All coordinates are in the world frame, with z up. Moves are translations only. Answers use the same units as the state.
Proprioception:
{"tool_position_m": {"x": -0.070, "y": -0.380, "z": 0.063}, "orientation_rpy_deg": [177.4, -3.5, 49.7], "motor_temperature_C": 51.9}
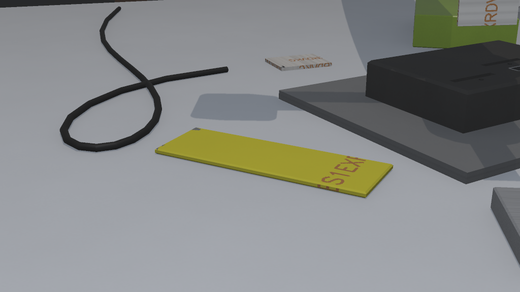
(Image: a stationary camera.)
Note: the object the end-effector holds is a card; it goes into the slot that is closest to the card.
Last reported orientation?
[177.4, -3.5, 49.7]
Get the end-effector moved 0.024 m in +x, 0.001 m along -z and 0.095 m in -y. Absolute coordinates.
{"x": -0.046, "y": -0.475, "z": 0.062}
